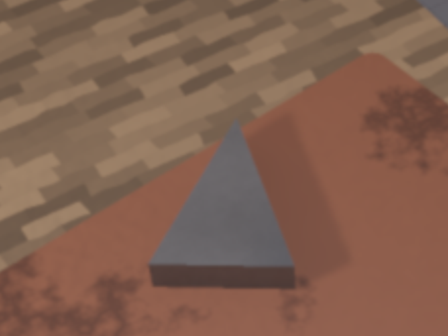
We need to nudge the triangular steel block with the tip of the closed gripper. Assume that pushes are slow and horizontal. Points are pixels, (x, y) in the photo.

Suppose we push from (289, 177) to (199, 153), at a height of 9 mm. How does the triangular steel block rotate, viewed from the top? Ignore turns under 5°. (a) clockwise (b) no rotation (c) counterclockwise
c
